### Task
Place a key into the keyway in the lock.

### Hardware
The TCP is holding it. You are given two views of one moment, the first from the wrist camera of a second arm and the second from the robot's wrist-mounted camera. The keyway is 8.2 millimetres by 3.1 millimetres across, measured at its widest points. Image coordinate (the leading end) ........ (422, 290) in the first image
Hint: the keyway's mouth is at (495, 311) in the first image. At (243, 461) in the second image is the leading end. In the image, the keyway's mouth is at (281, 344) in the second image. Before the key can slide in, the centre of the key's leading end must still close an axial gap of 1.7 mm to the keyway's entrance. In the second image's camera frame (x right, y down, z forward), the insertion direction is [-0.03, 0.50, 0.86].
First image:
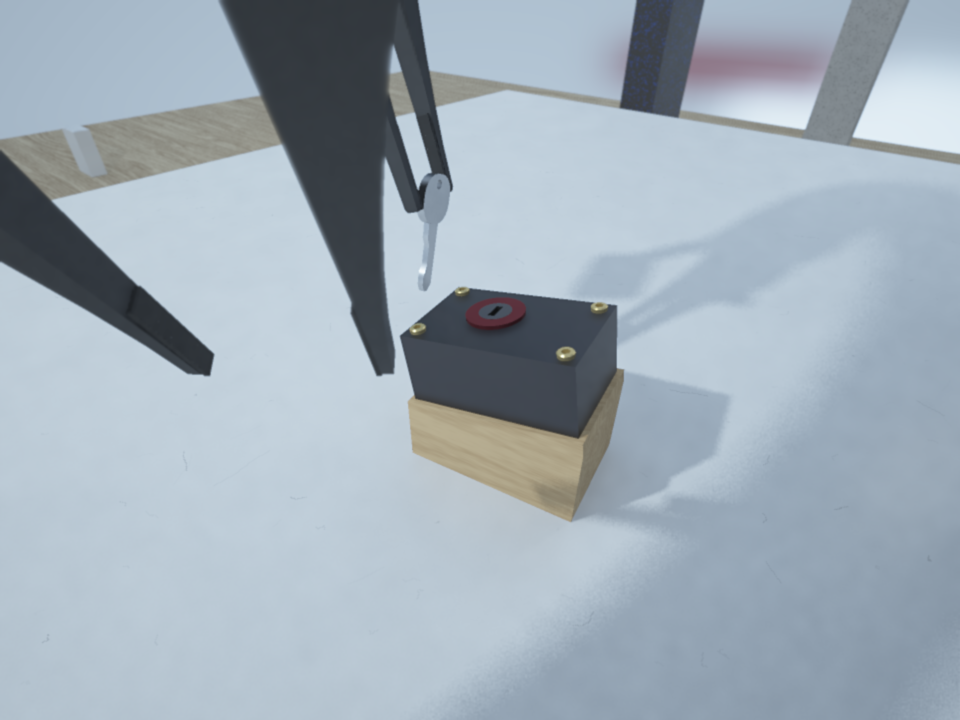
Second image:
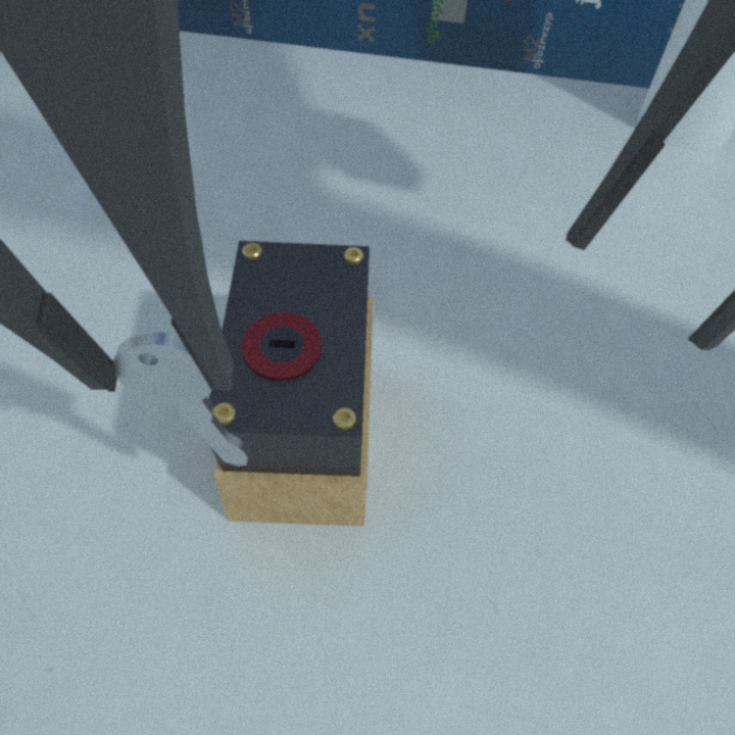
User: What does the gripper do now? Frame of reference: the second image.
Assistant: Tilt the key's rear end 14° to the right and 15° toward the viewer, pivoting on its leading end. Turn it 3° clockwise, as seen from its rear end. Move the key 19.2 mm to the right and 35.6 mm away from the viewer. Then push it straight in.
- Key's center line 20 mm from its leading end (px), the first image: (428, 245)
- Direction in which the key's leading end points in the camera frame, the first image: [-0.16, 0.92, 0.36]
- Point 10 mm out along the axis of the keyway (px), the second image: (278, 325)
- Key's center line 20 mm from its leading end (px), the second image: (207, 420)
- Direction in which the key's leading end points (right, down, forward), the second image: [0.28, 0.61, 0.74]
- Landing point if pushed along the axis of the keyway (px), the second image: (244, 463)
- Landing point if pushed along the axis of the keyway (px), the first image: (423, 294)
